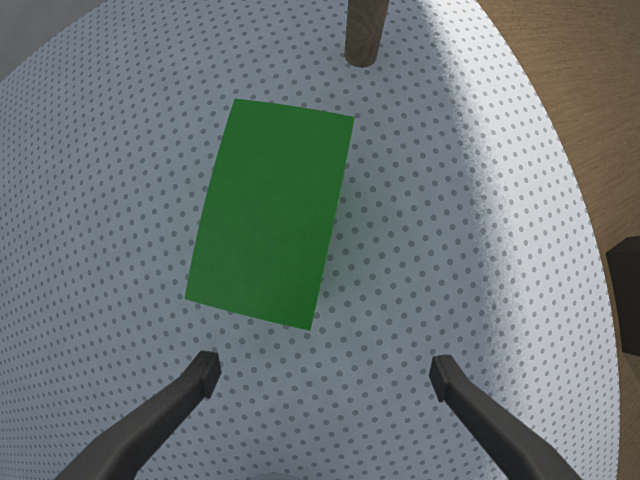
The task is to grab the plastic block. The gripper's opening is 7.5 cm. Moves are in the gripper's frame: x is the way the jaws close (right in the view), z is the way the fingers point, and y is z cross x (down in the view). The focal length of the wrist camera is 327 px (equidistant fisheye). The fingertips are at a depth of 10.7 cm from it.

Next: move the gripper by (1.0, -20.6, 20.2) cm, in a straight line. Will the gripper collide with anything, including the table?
Yes

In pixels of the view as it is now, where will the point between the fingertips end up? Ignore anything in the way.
(339, 9)

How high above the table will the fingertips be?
1.7 cm
